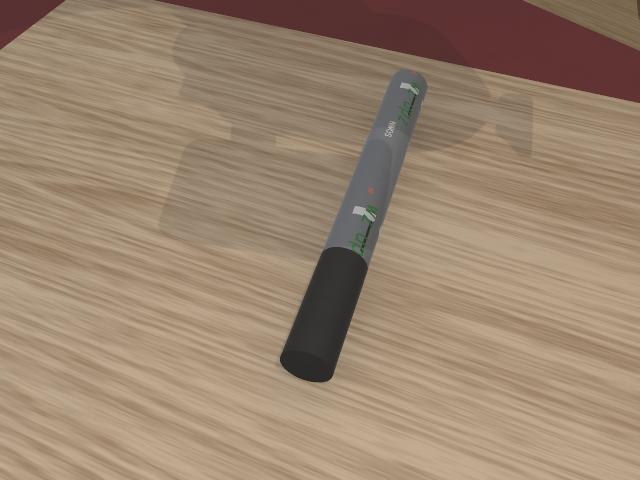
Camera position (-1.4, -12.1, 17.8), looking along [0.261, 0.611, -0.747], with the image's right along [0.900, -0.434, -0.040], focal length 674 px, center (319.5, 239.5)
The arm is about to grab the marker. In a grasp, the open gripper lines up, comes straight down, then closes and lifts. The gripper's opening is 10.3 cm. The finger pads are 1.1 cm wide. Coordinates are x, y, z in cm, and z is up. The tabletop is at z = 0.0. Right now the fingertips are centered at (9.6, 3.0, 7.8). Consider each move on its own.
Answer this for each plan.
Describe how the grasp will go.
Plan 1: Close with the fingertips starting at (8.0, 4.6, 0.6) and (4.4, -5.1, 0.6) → A finger hits the marker on the way in.
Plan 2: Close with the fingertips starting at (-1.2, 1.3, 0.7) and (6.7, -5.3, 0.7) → It's held firmly, and lifts cleanly.
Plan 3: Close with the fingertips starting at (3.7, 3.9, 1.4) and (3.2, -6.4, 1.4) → It slips out as the fingers close.
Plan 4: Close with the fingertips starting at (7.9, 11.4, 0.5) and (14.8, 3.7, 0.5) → It's held firmly, and lifts cleanly.
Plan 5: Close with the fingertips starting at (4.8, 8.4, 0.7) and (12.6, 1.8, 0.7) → It's held firmly, and lifts cleanly.
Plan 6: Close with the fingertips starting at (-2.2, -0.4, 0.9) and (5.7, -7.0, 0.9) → The fingers miss it, and close on air.
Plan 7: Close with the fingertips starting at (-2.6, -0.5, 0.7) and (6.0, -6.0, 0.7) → The fingers miss it, and close on air.
